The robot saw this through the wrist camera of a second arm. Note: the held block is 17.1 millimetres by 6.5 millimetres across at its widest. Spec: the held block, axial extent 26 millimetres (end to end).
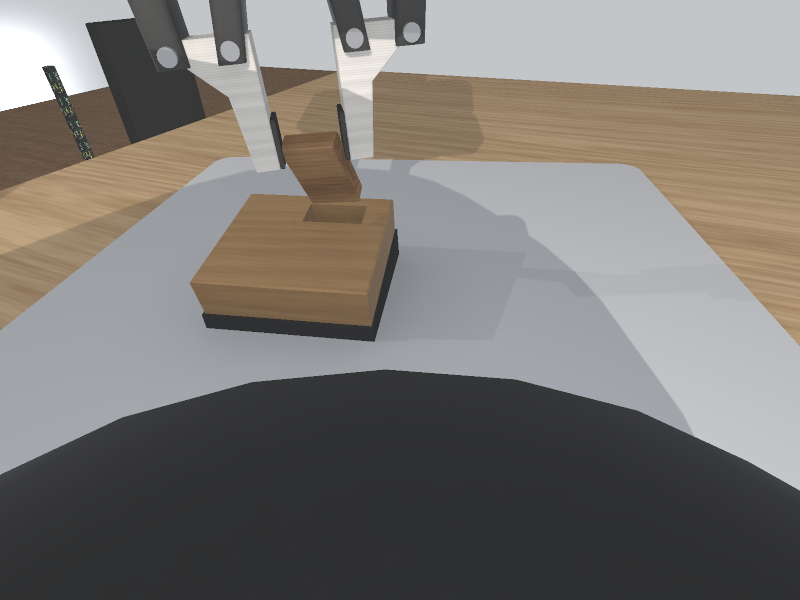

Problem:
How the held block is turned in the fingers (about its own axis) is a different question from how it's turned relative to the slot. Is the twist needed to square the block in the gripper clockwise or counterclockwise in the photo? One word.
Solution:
counterclockwise
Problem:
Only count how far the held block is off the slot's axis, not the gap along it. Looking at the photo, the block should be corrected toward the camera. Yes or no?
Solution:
No
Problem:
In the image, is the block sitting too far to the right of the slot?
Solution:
Yes
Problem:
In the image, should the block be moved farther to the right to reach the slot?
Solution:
No
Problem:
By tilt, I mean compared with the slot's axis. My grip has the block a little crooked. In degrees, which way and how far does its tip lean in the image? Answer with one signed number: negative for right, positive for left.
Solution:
-14°
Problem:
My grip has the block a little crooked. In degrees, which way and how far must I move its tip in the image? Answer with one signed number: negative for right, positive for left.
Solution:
14°
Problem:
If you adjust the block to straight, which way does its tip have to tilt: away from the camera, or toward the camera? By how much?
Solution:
Toward the camera, 17 degrees
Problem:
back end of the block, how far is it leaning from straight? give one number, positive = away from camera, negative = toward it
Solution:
-17°
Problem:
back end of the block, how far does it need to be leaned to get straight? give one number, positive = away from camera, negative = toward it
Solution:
+17°
